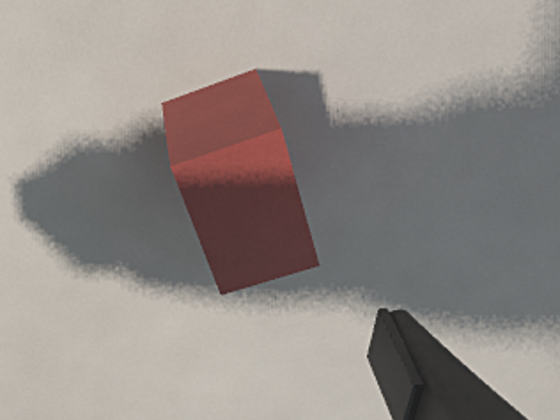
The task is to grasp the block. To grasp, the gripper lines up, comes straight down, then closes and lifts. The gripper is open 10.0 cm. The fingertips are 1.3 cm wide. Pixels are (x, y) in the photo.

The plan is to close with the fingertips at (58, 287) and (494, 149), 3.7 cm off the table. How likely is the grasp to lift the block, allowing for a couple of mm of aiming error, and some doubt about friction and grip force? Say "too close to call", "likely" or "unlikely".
unlikely
